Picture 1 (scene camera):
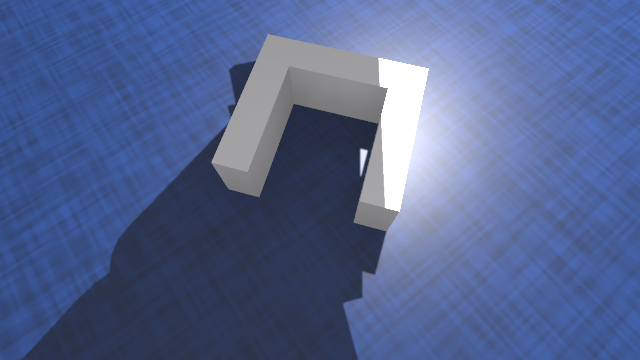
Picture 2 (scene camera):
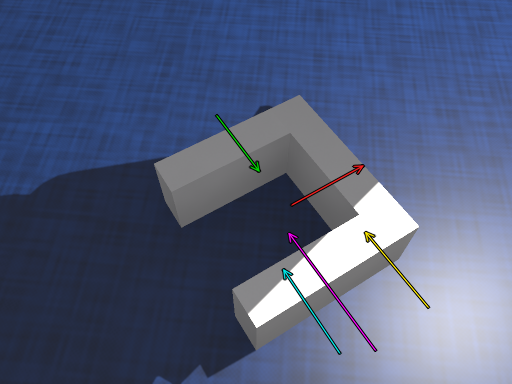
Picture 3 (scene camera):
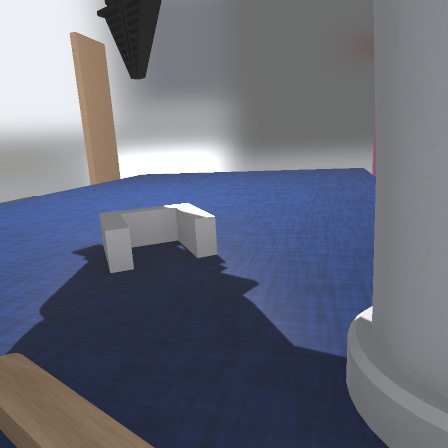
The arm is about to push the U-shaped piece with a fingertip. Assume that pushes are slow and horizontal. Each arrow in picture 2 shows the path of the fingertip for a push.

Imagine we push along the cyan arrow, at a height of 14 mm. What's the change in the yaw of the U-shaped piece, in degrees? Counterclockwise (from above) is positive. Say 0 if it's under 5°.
-10
